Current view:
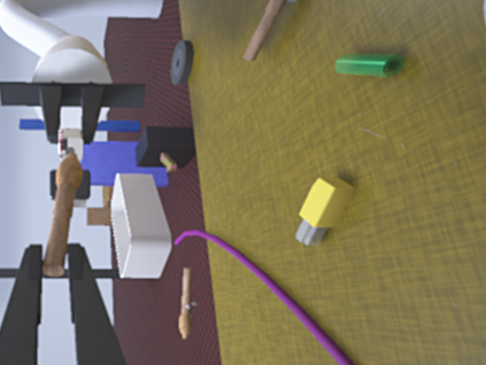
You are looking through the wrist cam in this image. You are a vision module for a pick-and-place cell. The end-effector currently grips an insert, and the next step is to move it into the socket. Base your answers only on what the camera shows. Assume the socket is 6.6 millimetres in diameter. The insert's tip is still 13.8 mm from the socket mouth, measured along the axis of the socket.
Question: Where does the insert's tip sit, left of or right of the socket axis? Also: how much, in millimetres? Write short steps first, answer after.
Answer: Tip at [72, 156], socket at [70, 151]
Gap along the axis ≈ 13.8 mm
Pushed straight in, it lands at [71, 146]
Its miss has a component of 1.8 px right
Scale that way ≈ 1.53 px/mm
Offset = 1.8 / 1.53 = 1.2 mm
Answer: right, 1.2 mm

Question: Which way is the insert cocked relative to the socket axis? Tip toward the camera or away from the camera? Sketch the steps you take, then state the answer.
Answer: Tip at [72, 156]
50 mm back along its center line: [62, 214]
If it were straight, that would be at [78, 203]
The difference has a component of 10.5 px away from the camera
At about 1.61 px/mm, that's 10.5 / 1.61 = 6.5 mm
Its tail end leans asin(6.5 / 50) = 7° that way, so its tip points toward the camera
Answer: toward

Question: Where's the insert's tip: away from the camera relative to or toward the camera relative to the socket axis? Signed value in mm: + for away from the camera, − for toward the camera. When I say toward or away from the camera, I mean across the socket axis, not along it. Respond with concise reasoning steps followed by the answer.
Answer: Tip at [72, 156], socket at [70, 151]
Gap along the axis ≈ 13.8 mm
Pushed straight in, it lands at [71, 146]
Its miss has a component of 4.7 px toward the camera
Scale that way ≈ 1.4 px/mm
Offset = 4.7 / 1.4 = 3.4 mm
Answer: -3.4

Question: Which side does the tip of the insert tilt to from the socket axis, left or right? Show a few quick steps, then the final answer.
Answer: Tip at [72, 156]
50 mm back along its center line: [62, 214]
If it were straight, that would be at [78, 203]
The difference has a component of 17.0 px left
At about 1.99 px/mm, that's 17.0 / 1.99 = 8.5 mm
Its tail end leans asin(8.5 / 50) = 10° that way, so its tip points right
Answer: right
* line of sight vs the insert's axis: 36°
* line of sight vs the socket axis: 26°
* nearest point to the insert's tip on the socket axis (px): [71, 161]
